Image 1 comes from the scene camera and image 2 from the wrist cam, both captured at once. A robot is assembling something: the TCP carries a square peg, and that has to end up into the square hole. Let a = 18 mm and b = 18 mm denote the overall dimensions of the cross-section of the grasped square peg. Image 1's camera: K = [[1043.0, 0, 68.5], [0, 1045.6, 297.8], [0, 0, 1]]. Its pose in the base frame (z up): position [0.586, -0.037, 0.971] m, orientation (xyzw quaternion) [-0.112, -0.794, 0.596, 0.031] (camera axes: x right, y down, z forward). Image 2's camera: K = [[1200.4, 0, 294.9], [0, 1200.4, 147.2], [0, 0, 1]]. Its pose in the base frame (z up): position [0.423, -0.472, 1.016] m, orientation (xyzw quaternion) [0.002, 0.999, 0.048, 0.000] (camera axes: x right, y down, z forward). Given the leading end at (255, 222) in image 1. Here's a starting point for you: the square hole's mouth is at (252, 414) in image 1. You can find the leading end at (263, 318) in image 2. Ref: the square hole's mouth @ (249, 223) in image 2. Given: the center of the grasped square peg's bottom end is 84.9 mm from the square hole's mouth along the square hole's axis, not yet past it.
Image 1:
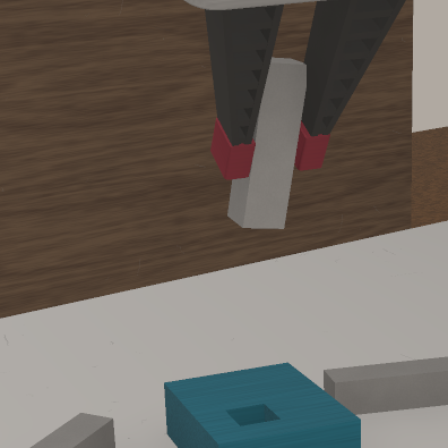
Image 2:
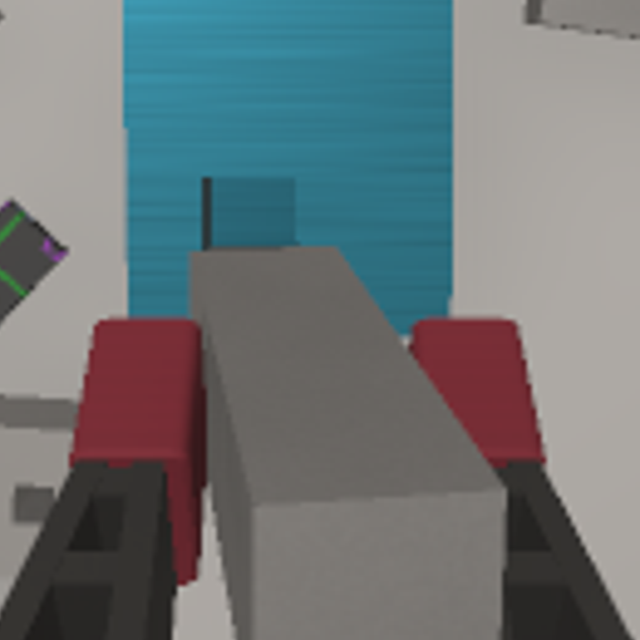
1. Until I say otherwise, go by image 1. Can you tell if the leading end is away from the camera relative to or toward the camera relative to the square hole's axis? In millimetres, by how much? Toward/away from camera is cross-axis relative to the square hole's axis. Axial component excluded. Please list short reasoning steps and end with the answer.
Leading end at (255, 222), square hole at (252, 414)
Gap along the axis ≈ 84.9 mm
Pushed straight in, it lands at (261, 411)
Its miss has a component of 3.2 px away from the camera
Scale that way ≈ 0.92 px/mm
Offset = 3.2 / 0.92 = 3.5 mm
Answer: 3.5 mm away
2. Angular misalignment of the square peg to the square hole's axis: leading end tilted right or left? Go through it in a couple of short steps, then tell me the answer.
Leading end at (255, 222)
50 mm back along its center line: (273, 101)
If it were straight, that would be at (251, 100)
The difference has a component of 21.9 px right
At about 2.54 px/mm, that's 21.9 / 2.54 = 8.6 mm
Its tail end leans asin(8.6 / 50) = 10° that way, so its leading end points left
Answer: Left
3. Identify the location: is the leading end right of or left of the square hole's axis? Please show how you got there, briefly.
Leading end at (255, 222), square hole at (252, 414)
Gap along the axis ≈ 84.9 mm
Pushed straight in, it lands at (261, 411)
Its miss has a component of 9.2 px right
Scale that way ≈ 2.32 px/mm
Offset = 9.2 / 2.32 = 4.0 mm
Answer: Right
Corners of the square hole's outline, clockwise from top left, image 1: (225, 410), (264, 403), (280, 419), (240, 426)
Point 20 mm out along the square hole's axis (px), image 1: (250, 371)
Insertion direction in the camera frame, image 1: [0.08, 0.95, 0.29]
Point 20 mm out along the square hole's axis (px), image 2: (244, 241)
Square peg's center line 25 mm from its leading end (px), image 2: (293, 394)
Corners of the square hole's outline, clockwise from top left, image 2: (201, 177), (296, 176), (296, 270), (202, 270)
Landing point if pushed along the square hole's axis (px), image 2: (274, 214)
